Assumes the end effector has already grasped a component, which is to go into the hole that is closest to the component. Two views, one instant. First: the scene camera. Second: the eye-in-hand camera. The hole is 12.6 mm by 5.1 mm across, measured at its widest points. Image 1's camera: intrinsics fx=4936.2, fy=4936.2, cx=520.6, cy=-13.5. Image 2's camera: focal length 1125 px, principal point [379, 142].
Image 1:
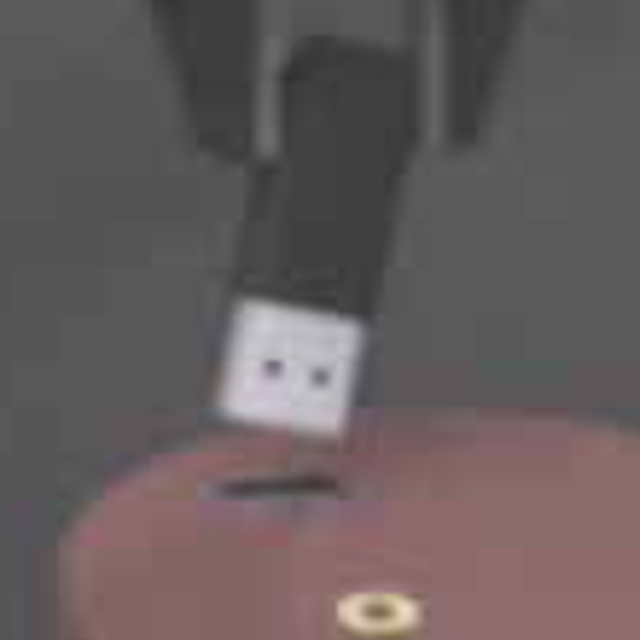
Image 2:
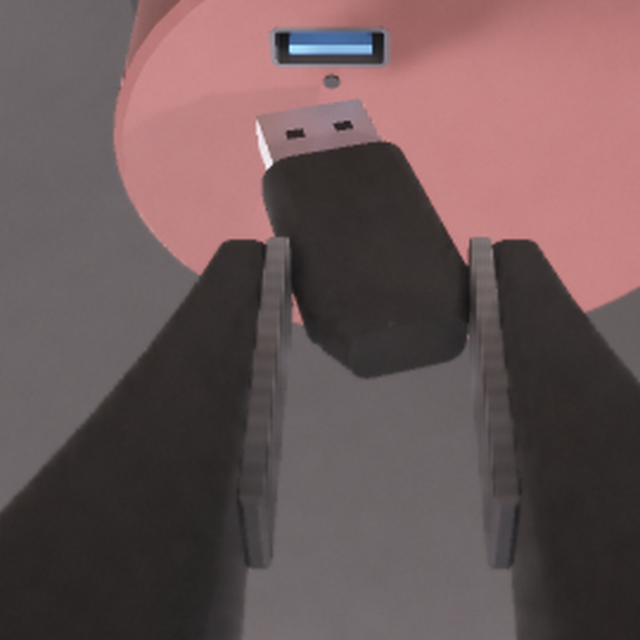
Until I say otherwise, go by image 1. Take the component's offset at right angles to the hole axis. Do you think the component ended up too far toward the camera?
Yes
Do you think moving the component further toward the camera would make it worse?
Yes
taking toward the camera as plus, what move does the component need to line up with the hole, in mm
-3.9 mm
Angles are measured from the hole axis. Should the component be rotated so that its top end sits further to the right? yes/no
no
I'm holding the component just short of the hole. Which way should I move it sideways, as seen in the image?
Right.
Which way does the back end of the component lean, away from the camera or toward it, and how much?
Away from the camera, 21 degrees.
